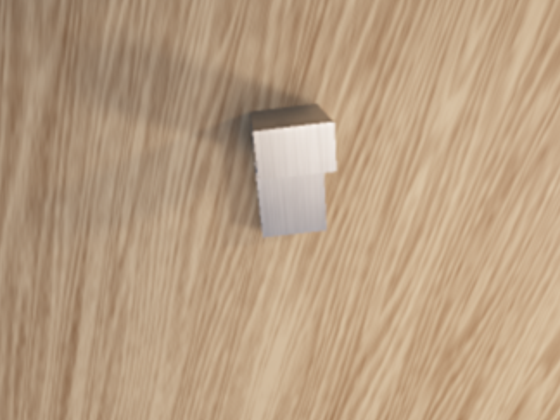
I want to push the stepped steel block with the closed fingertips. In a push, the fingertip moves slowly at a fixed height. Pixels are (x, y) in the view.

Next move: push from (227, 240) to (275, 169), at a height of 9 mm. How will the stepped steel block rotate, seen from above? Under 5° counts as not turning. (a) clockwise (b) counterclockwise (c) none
b
